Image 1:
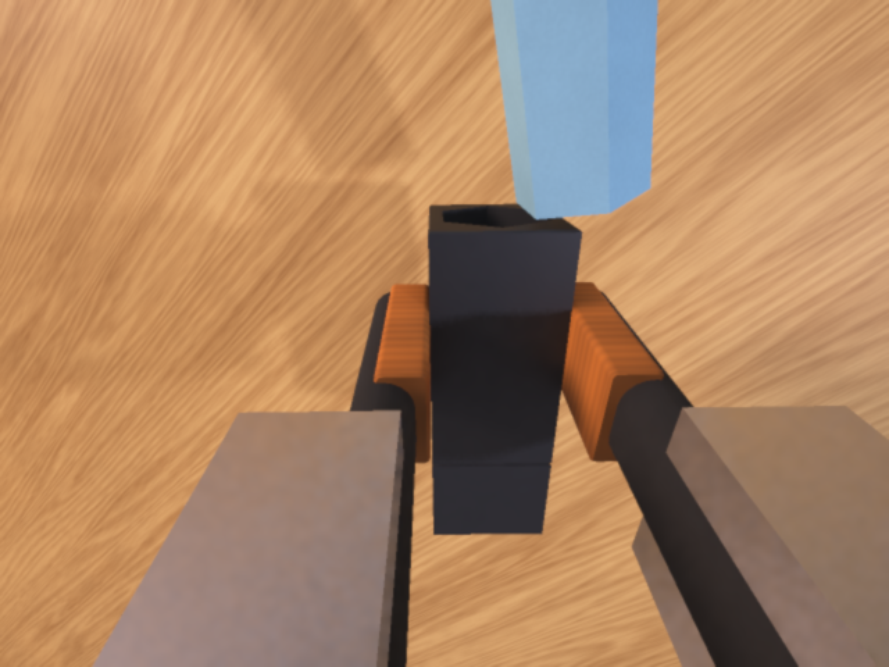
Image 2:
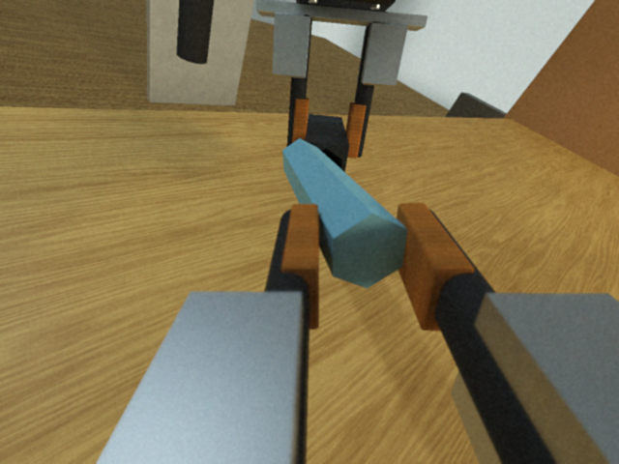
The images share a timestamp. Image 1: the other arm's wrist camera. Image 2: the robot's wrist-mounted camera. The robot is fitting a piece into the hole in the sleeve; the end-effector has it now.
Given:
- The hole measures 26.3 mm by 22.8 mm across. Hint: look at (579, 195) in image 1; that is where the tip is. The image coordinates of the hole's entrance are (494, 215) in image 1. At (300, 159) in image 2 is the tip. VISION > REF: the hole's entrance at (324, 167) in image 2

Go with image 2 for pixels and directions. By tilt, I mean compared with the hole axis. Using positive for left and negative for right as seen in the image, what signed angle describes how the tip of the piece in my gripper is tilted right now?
13°
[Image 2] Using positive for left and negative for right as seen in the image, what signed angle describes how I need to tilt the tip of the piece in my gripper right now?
-13°
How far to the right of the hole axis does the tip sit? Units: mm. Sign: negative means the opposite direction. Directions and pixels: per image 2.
-16.0
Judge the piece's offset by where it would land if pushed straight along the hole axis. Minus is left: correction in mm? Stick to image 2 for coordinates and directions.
16.0 mm
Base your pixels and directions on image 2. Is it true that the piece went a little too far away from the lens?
No
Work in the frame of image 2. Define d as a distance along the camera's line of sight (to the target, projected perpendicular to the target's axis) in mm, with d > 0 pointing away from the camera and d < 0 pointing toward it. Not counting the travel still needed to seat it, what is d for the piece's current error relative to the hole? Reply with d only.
-7.0
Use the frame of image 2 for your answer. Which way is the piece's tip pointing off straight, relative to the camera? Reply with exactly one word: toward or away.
away
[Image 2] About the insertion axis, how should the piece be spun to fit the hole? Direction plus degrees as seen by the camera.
CW 7°
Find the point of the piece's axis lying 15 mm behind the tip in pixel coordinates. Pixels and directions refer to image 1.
(575, 116)
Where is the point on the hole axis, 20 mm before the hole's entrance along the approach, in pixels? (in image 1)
(498, 114)
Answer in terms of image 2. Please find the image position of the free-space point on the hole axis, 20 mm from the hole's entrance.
(324, 179)
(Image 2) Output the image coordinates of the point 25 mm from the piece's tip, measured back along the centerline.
(307, 169)
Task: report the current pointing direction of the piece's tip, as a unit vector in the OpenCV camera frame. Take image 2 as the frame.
[-0.18, -0.44, 0.88]
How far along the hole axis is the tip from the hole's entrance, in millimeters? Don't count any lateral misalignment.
4.8 mm
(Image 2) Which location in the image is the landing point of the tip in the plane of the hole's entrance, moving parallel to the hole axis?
(300, 156)
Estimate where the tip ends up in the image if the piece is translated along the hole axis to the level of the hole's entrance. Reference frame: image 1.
(576, 219)
